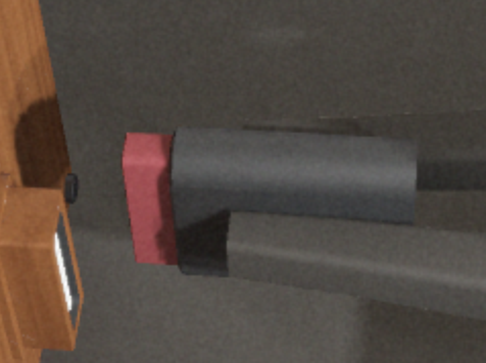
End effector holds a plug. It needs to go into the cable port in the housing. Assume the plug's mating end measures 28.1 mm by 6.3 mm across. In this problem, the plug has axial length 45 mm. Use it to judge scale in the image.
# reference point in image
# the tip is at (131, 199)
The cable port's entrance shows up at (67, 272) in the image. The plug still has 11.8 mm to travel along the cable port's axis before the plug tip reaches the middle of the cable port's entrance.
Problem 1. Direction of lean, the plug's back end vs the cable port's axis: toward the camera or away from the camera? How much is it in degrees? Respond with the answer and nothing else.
0°

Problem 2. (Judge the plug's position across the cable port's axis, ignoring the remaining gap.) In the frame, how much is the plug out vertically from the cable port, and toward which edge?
12.3 mm, toward the top edge

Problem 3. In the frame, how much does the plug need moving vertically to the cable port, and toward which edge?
12.3 mm, toward the bottom edge

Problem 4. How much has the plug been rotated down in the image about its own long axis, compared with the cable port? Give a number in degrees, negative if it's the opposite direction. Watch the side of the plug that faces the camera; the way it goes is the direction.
-2

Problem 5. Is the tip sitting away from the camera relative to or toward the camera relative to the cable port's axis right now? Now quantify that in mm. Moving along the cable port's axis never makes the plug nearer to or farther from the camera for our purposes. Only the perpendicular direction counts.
Toward, 13.7 mm

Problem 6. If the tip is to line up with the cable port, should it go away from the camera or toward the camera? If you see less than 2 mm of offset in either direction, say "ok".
Away

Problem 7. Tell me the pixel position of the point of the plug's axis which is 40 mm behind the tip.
(384, 214)

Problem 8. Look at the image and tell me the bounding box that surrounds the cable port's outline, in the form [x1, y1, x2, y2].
[53, 206, 80, 333]

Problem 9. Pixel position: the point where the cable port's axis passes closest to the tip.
(138, 276)

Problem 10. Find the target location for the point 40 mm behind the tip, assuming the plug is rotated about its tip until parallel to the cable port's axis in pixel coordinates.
(384, 214)

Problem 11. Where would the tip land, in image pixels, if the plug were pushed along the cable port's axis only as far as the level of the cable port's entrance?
(57, 194)
